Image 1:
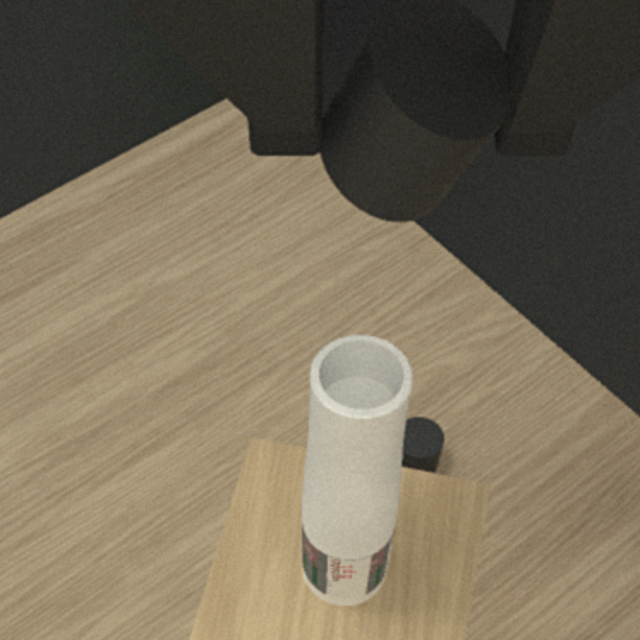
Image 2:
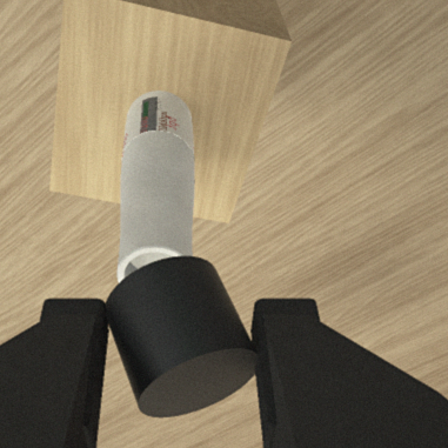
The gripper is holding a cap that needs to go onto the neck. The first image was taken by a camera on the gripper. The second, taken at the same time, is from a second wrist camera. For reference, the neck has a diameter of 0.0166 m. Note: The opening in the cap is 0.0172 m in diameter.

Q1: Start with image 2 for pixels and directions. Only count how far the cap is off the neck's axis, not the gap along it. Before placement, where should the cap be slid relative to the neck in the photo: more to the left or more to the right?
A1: It should be slid more to the left.
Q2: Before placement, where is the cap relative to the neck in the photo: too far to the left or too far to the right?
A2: It's too far to the right.
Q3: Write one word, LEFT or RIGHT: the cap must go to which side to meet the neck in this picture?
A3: LEFT
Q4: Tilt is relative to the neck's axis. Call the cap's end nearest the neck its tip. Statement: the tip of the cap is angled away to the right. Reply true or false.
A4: false
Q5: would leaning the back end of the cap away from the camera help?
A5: no
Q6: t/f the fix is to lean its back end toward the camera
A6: true
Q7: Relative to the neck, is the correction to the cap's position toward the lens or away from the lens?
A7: Away from the lens
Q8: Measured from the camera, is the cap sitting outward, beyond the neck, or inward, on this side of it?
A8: Inward
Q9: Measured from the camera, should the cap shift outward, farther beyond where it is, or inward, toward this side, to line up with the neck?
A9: Outward
